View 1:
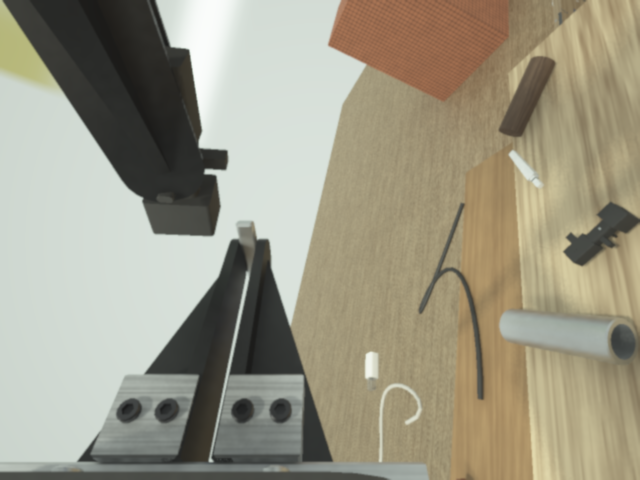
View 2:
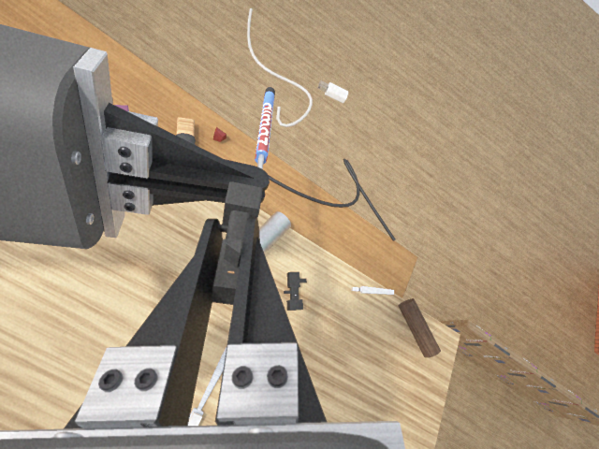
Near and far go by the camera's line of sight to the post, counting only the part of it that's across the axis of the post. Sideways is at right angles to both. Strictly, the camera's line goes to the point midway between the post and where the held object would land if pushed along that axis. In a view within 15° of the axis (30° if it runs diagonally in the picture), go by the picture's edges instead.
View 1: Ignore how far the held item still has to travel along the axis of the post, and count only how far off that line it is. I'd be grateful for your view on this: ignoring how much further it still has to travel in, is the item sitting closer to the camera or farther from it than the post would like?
closer
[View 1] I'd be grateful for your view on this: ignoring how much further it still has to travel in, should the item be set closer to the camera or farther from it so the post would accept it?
farther
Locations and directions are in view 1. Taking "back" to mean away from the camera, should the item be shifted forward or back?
back
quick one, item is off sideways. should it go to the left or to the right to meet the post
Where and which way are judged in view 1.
to the right
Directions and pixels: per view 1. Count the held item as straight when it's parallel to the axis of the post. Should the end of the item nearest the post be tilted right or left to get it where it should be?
right
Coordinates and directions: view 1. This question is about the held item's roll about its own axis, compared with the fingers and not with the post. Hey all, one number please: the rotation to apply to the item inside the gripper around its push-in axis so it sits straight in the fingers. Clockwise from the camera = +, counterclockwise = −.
-16°
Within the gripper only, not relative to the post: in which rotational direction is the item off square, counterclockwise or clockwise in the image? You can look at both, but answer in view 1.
Clockwise
